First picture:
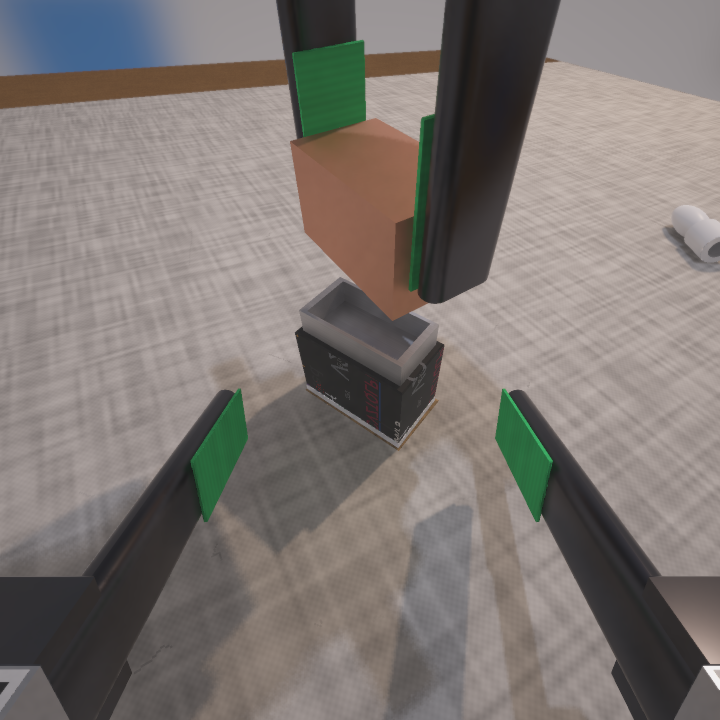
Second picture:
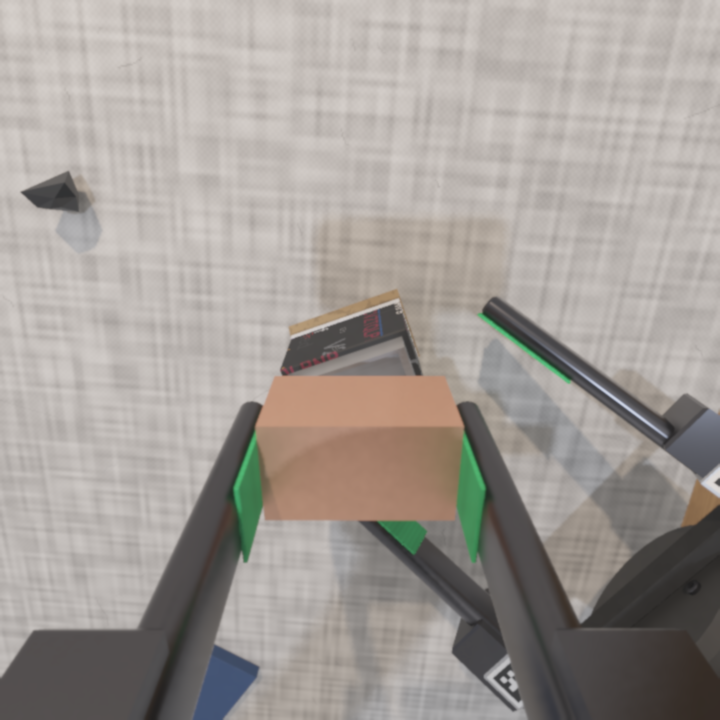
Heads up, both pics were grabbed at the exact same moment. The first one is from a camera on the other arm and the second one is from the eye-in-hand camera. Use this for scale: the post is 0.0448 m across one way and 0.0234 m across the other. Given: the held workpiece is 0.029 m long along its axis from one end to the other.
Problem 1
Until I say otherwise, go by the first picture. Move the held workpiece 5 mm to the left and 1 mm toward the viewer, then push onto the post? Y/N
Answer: No. Roll the held workpiece 19.9 degrees anticlockwise, as seen from its tail end. Then make that move, and push it straight on.
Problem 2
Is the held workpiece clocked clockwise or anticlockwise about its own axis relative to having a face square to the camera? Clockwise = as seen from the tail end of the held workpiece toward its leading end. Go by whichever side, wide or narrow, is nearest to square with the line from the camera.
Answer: anticlockwise
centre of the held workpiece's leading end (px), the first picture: (383, 255)
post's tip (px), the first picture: (367, 317)
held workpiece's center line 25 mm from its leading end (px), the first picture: (383, 175)
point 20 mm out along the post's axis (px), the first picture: (366, 271)
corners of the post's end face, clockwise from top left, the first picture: (299, 310), (340, 276), (439, 324), (401, 367)
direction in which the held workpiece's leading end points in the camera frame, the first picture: [0.01, 0.64, 0.77]
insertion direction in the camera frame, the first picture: [0.01, 0.64, 0.77]
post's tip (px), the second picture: (354, 395)
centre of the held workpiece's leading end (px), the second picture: (359, 418)
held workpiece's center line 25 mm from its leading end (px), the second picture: (359, 466)
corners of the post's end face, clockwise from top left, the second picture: (283, 386), (404, 347), (424, 403), (308, 440)
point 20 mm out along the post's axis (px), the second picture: (353, 424)
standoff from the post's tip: 25 mm
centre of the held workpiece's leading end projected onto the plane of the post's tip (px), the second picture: (359, 382)
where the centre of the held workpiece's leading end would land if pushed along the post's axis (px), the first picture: (382, 314)
